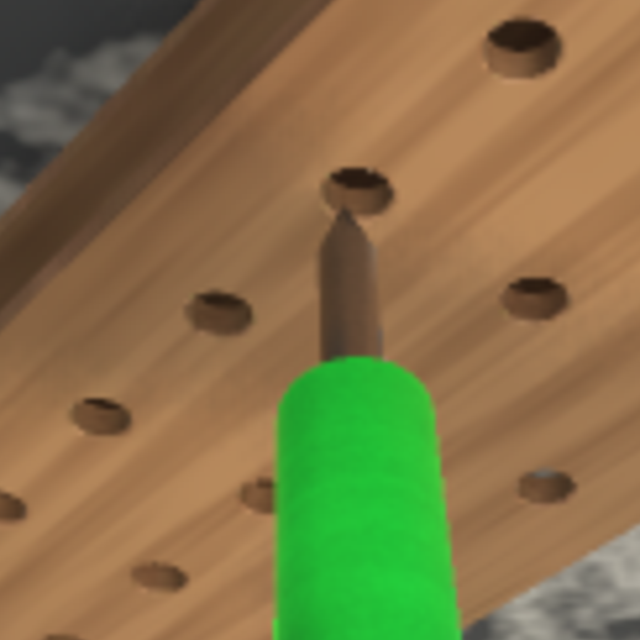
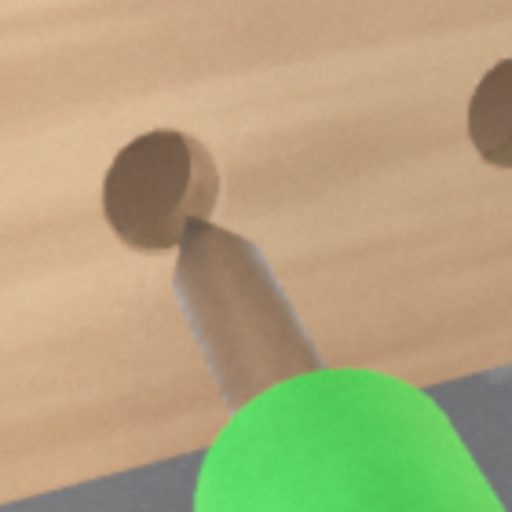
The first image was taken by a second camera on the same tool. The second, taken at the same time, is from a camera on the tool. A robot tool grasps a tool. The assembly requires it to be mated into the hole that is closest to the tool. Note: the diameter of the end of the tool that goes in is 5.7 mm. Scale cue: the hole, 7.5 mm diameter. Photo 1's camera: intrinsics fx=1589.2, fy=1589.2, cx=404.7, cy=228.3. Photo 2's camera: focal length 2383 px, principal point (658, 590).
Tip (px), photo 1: (344, 210)
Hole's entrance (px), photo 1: (357, 195)
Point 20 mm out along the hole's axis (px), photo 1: (348, 341)
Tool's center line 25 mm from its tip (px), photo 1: (352, 356)
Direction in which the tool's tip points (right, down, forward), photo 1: [-0.06, -0.53, 0.84]
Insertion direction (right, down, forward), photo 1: [0.02, -0.71, 0.70]
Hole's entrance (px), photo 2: (164, 191)
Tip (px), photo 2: (191, 221)
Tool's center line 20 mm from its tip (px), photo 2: (267, 366)
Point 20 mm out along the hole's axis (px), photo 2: (313, 288)
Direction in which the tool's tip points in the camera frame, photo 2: [-0.36, -0.51, 0.78]
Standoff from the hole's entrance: 3 mm
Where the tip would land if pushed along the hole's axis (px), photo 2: (173, 209)
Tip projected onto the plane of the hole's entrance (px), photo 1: (345, 192)
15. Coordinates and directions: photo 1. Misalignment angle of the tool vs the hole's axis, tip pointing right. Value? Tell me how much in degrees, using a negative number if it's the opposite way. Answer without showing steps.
-4
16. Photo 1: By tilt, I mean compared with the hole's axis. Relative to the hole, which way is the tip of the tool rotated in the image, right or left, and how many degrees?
Left, 4 degrees
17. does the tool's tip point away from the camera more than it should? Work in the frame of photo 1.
yes
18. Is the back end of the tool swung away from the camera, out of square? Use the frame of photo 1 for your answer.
No
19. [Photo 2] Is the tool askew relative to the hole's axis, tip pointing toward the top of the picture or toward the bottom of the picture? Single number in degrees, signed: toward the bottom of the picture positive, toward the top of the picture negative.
-5
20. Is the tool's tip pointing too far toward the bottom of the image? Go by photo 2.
No
